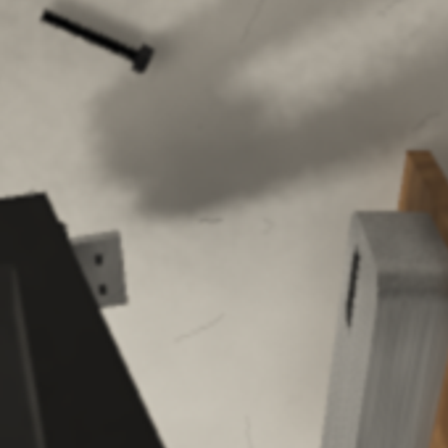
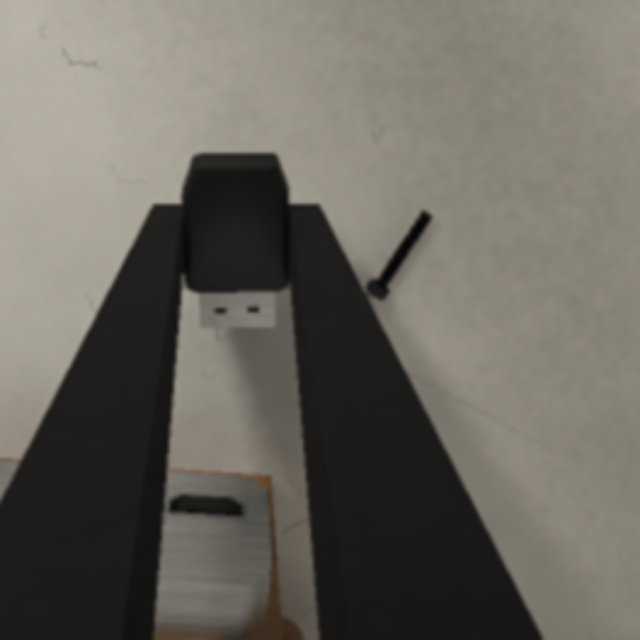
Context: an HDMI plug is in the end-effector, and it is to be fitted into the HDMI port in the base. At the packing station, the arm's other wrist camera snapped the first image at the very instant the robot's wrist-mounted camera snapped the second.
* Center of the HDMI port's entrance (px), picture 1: (352, 286)
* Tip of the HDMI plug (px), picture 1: (122, 265)
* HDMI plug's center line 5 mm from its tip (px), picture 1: (95, 269)
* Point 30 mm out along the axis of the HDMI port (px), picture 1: (177, 283)
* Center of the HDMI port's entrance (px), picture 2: (206, 505)
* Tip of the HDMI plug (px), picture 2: (237, 320)
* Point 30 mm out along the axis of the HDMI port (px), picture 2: (217, 367)
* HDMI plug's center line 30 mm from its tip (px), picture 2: (235, 182)
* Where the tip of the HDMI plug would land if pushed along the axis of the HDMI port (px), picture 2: (222, 504)
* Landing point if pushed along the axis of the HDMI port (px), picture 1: (354, 269)
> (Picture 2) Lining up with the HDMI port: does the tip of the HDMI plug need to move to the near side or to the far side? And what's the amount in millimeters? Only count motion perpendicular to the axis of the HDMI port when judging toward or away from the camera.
Near side, 0.5 mm
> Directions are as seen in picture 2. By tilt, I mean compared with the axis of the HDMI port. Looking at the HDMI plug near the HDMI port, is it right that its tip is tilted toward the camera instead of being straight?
No
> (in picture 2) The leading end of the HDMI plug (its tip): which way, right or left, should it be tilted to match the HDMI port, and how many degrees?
Left, 5°
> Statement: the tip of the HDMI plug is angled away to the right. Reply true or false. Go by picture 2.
true
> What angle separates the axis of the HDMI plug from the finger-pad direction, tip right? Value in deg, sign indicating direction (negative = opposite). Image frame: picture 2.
1
